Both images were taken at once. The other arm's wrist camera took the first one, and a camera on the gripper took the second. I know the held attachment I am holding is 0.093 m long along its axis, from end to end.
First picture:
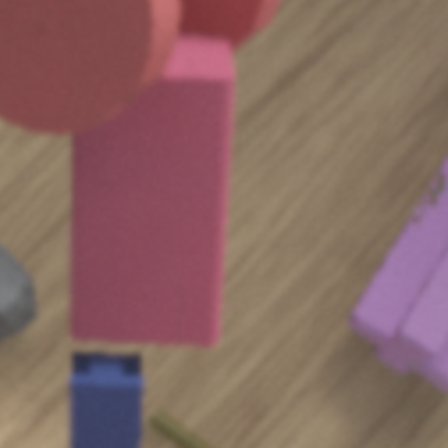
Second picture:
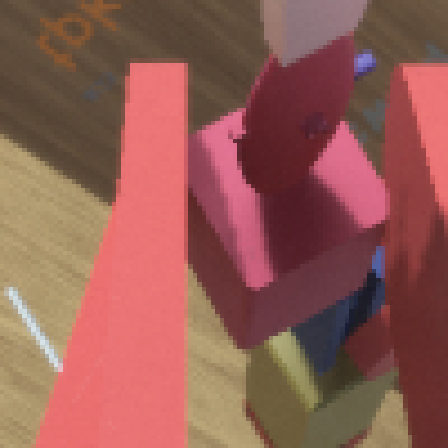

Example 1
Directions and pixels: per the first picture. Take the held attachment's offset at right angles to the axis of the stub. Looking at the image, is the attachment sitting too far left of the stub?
No
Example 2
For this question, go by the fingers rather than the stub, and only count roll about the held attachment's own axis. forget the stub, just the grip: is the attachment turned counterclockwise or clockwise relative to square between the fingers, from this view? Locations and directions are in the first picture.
counterclockwise
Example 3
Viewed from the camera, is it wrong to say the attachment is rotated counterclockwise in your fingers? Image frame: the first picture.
No
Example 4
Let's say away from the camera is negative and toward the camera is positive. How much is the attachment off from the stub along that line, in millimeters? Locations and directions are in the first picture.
-6.6 mm
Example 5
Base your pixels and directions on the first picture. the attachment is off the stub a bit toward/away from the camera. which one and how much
away, 6.6 mm
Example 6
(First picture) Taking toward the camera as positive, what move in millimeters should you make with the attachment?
6.6 mm
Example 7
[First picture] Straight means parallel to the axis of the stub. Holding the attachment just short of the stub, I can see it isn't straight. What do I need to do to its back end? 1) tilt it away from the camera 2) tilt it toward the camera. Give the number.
1
